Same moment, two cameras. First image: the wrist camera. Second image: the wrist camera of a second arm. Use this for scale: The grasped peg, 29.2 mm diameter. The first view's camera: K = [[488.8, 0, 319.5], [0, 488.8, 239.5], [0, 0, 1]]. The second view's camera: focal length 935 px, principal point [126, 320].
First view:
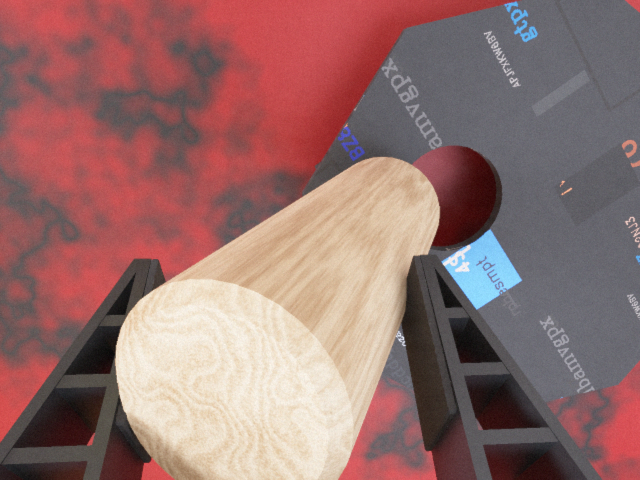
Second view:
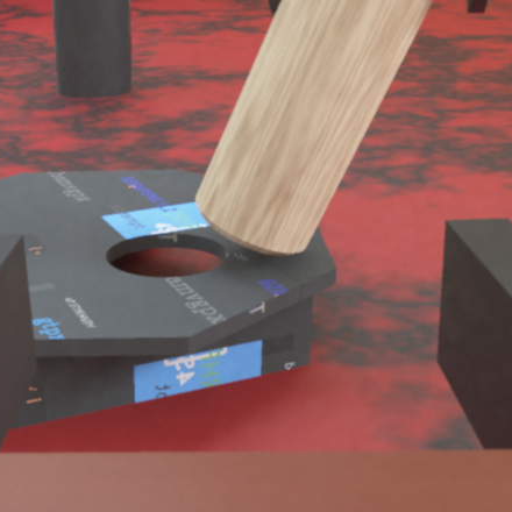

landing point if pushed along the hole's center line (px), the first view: [379, 203]
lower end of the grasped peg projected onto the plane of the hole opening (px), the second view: [247, 258]
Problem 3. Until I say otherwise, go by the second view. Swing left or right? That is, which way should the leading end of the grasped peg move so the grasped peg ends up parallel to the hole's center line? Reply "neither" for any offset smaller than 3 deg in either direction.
right
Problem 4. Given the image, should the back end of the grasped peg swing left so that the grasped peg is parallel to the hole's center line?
yes
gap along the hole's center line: 7.9 mm
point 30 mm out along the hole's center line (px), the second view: [164, 135]
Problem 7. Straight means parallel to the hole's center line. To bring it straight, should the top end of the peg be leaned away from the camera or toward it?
Lean it 3 degrees away from the camera.
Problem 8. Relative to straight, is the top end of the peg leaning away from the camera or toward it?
It leans 3 degrees toward the camera.
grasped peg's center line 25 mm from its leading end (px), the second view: [292, 134]
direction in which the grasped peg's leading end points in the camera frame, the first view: [0.32, -0.30, 0.90]
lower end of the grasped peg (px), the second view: [248, 227]
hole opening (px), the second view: [166, 254]
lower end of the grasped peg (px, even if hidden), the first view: [384, 210]
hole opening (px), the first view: [449, 199]
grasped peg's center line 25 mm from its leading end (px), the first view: [361, 238]
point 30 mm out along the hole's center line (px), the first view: [491, 229]
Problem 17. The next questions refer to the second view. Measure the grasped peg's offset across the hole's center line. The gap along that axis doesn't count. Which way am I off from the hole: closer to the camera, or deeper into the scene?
Closer to the camera.
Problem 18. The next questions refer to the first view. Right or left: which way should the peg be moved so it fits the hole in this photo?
right
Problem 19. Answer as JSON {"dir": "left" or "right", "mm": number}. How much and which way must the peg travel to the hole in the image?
{"dir": "right", "mm": 20.2}
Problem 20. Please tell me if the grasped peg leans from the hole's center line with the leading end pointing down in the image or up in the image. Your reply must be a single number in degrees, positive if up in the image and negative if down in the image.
1
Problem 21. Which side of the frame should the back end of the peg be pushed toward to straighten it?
Right
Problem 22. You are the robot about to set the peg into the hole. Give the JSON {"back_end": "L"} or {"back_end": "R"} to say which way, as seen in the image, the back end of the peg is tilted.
{"back_end": "L"}
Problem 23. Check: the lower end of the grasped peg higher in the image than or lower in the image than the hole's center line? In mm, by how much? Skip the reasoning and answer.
0.8 mm lower
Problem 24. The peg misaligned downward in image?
Yes
